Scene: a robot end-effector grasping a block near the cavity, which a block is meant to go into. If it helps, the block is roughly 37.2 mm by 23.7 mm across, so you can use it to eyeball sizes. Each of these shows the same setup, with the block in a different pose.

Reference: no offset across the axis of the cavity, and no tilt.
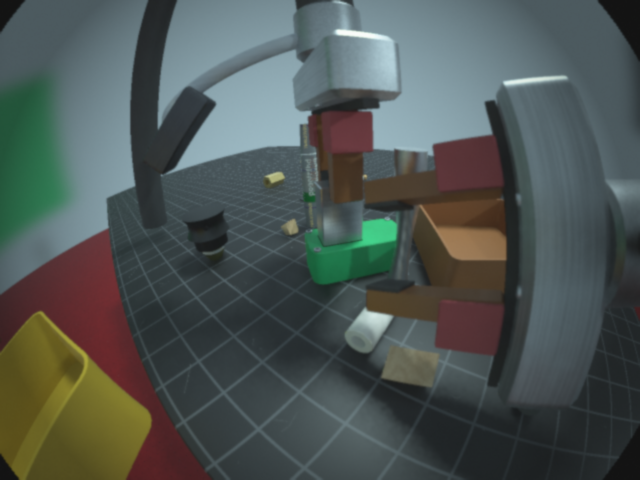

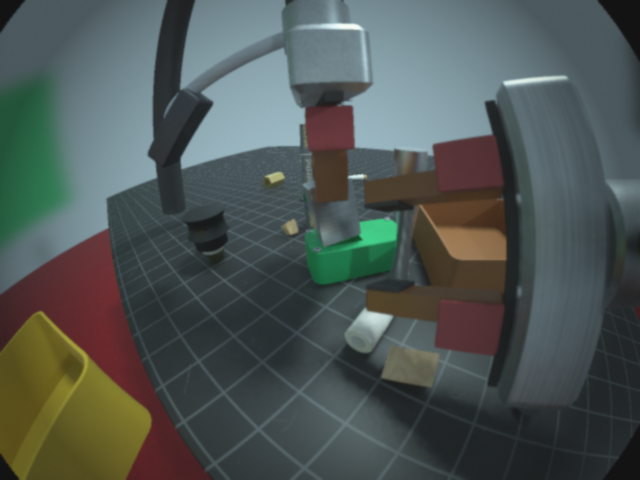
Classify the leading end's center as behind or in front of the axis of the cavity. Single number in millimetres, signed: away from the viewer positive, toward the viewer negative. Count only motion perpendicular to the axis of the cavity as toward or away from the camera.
-4
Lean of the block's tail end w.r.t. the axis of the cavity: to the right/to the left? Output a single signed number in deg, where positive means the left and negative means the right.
10
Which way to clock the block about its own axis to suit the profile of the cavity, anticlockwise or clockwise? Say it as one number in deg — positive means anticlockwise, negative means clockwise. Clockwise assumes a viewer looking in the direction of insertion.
-3
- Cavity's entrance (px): (339, 237)
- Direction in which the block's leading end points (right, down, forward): [0.24, 0.86, 0.46]

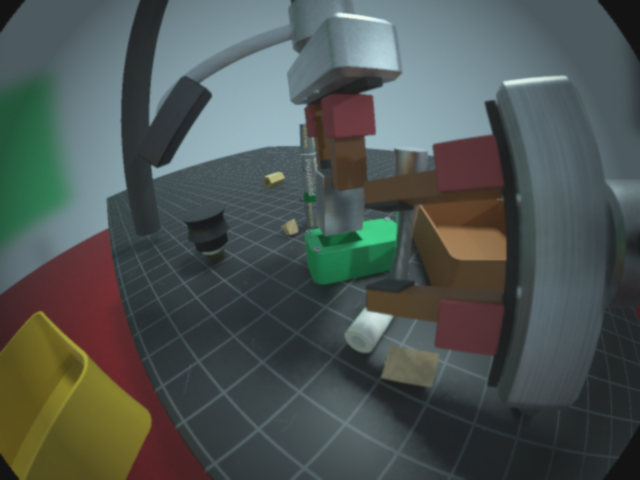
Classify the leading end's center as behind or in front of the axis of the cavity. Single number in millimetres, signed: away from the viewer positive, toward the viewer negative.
0
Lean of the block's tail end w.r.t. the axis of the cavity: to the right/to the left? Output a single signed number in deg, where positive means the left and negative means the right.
-2
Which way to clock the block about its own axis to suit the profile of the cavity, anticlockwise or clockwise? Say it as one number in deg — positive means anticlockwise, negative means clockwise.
-3
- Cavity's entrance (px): (339, 237)
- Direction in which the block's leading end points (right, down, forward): [0.04, 0.85, 0.52]

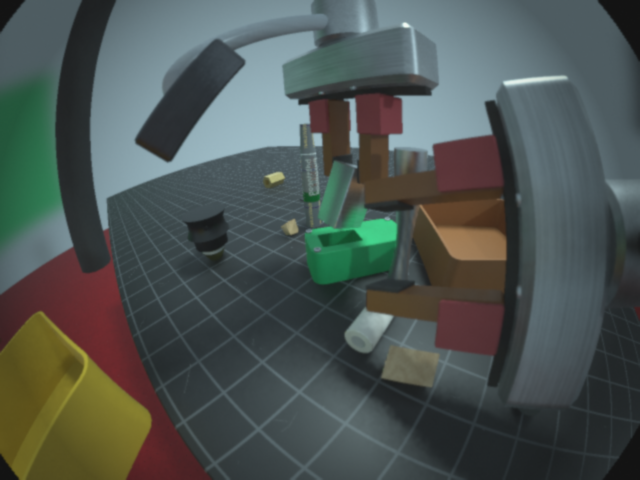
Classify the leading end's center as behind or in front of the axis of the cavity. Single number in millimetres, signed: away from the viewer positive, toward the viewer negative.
0
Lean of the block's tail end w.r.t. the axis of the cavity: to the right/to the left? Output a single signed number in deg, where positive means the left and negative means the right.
-19
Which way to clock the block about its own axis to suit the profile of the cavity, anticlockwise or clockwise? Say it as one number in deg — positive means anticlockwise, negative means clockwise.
-27
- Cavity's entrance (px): (339, 237)
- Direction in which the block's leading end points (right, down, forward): [-0.27, 0.87, 0.41]
